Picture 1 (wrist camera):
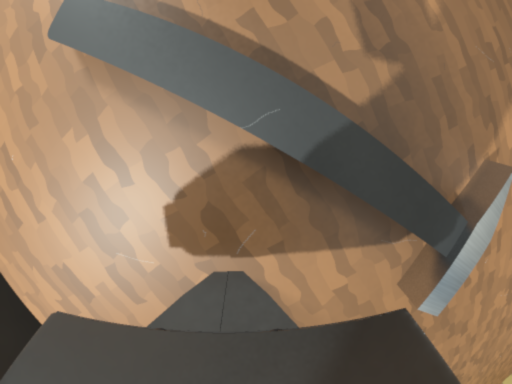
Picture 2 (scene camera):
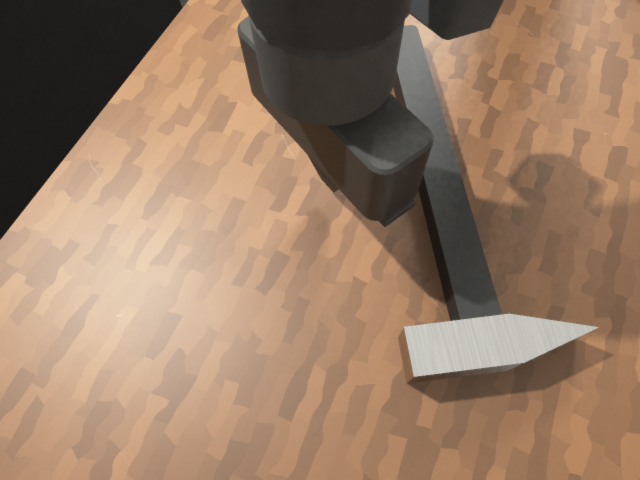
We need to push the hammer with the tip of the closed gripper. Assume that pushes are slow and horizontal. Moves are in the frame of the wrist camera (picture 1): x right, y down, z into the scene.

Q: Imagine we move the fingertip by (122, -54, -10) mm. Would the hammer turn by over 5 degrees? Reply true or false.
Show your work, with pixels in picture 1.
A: The push goes from (228, 274) to (450, 167).
In picture 1, it goes mostly right.
The center of mass is at (444, 236).
The push's line passes above the center of mass.
Pushing right, above the center of mass, turns it clockwise.
Answer: true
